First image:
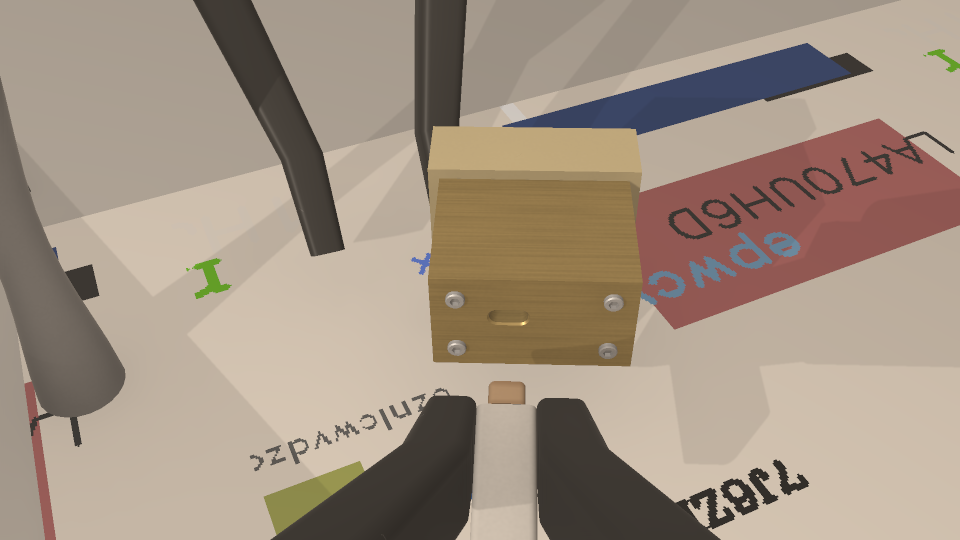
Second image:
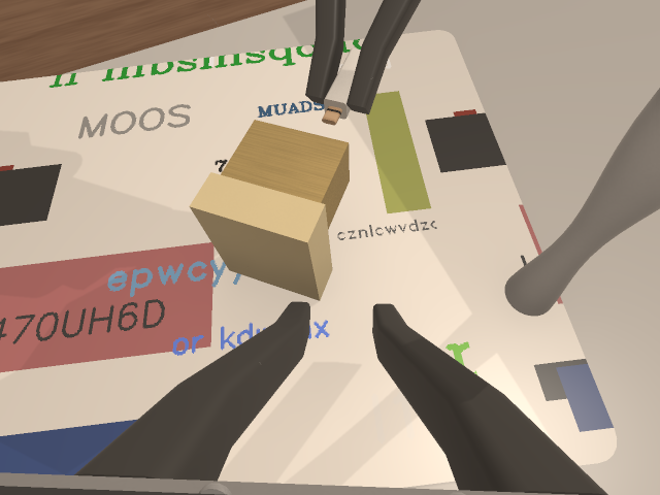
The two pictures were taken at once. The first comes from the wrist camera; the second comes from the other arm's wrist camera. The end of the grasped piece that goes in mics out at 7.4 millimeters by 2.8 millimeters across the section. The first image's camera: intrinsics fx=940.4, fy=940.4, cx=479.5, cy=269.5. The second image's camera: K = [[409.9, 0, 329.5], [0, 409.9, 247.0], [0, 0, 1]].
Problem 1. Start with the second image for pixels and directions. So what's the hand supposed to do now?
It's lined up and straight, so guide it straight in.
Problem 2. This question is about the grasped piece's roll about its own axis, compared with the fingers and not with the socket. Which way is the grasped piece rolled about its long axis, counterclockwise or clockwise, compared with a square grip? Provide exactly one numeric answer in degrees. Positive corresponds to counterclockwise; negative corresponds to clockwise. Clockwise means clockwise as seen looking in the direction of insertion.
0
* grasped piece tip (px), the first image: (507, 385)
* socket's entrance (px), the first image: (508, 317)
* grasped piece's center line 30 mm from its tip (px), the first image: (504, 516)
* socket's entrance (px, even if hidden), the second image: (314, 151)
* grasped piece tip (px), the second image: (328, 122)
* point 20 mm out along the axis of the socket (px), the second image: (329, 120)
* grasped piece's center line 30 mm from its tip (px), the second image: (349, 80)
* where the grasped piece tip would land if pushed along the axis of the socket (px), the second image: (314, 151)
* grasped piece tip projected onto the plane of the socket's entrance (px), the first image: (508, 317)
